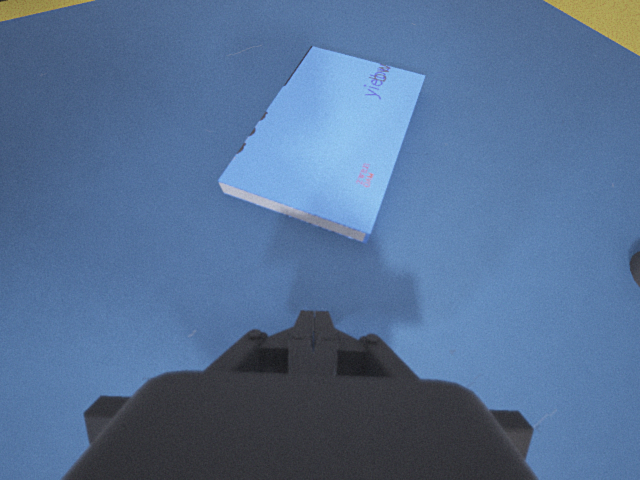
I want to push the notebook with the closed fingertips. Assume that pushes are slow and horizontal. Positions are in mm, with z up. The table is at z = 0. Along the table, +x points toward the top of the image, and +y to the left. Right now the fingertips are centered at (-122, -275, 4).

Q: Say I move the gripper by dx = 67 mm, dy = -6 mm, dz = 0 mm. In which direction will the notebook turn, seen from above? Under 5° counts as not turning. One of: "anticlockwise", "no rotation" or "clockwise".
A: no rotation

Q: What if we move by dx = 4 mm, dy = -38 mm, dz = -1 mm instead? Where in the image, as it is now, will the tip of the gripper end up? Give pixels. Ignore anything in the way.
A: (399, 312)
